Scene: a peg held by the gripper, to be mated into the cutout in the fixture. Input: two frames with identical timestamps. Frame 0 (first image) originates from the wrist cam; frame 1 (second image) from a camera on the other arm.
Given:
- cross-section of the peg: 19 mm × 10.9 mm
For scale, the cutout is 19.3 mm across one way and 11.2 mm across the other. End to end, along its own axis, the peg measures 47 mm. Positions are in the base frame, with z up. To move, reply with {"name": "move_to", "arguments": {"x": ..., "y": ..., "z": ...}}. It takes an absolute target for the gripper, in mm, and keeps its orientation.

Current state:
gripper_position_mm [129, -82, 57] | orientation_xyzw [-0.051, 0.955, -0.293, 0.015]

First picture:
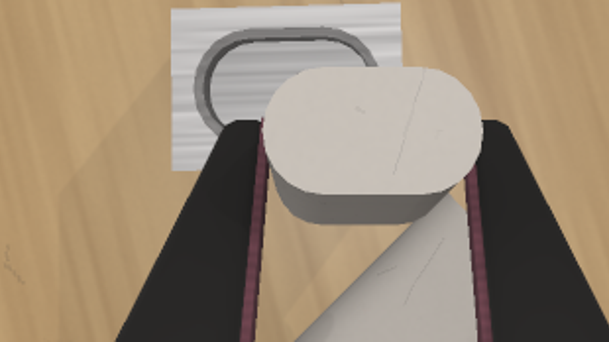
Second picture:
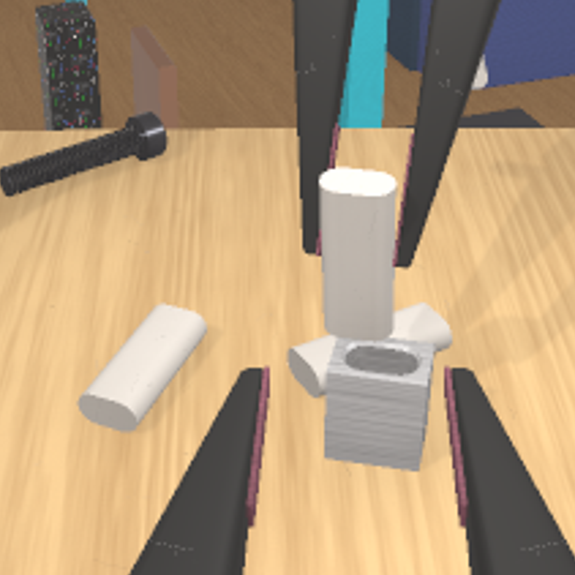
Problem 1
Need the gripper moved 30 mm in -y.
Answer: {"name": "move_to", "arguments": {"x": 129, "y": -112, "z": 57}}
